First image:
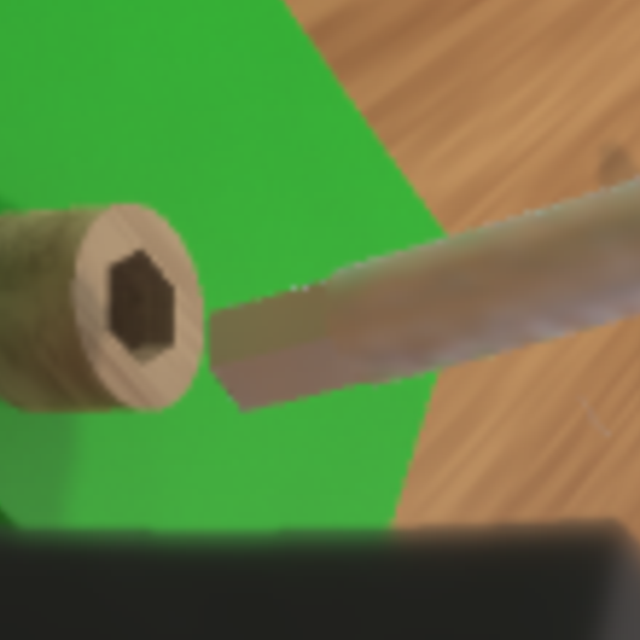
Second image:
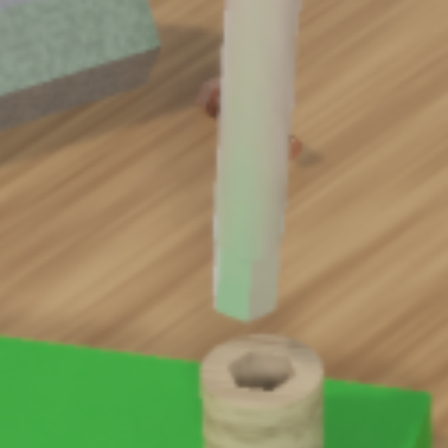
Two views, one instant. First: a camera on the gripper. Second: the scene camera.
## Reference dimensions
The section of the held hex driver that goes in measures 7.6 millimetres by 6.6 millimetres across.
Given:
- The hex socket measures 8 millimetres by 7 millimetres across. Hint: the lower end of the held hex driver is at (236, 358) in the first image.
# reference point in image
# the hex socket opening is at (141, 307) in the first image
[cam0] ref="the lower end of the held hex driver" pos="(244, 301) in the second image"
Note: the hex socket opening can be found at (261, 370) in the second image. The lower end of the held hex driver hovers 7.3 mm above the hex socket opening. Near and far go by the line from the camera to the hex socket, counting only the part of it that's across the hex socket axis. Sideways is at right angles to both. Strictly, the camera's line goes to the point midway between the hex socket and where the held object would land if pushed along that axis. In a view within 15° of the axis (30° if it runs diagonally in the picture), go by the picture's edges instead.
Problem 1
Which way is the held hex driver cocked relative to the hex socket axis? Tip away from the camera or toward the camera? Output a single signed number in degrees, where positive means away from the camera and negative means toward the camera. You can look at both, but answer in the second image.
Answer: 8
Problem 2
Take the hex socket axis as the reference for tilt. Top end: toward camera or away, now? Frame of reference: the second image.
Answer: toward
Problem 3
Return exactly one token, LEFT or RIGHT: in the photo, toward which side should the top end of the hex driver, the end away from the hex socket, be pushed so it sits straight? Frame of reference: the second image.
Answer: LEFT
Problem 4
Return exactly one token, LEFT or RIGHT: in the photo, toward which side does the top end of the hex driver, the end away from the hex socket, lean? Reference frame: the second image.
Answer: RIGHT
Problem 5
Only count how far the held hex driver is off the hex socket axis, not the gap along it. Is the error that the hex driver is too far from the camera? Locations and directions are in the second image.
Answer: Yes
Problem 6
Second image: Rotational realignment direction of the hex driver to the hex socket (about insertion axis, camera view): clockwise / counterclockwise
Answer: counterclockwise
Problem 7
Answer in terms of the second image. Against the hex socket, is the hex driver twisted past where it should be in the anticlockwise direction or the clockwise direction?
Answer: clockwise
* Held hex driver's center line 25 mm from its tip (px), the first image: (565, 268)
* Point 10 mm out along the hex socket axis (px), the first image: (263, 299)
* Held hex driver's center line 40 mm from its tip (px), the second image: (261, 23)
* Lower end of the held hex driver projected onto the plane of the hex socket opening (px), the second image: (246, 353)
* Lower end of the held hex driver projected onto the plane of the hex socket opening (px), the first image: (148, 362)
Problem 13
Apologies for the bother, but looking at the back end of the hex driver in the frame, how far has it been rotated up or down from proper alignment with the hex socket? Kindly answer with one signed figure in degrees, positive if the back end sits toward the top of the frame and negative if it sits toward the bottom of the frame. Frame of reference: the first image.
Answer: +9°
